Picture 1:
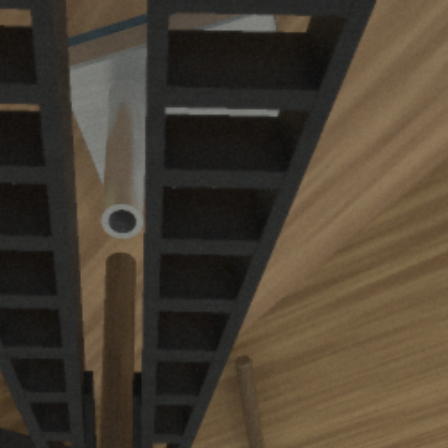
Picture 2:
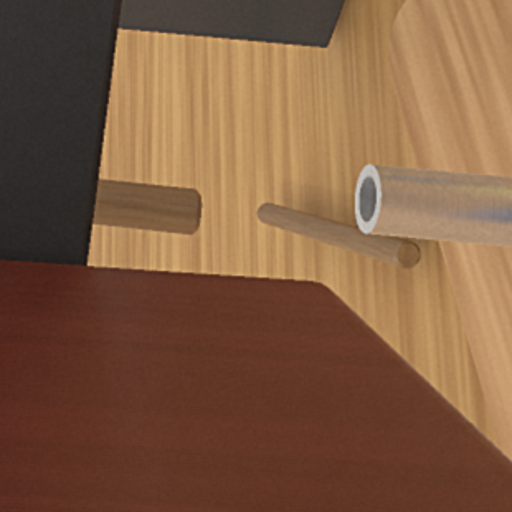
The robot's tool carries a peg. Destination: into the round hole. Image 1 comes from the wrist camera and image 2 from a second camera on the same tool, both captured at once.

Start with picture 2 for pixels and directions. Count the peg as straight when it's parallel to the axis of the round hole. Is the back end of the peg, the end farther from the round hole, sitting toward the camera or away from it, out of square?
Away from it

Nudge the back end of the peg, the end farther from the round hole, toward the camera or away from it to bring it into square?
Toward the camera

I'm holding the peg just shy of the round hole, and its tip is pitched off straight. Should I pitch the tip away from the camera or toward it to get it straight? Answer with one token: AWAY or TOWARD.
AWAY

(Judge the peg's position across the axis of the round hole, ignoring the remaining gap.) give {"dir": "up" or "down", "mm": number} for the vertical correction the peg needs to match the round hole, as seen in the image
{"dir": "up", "mm": 3}

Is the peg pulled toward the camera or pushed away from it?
pulled
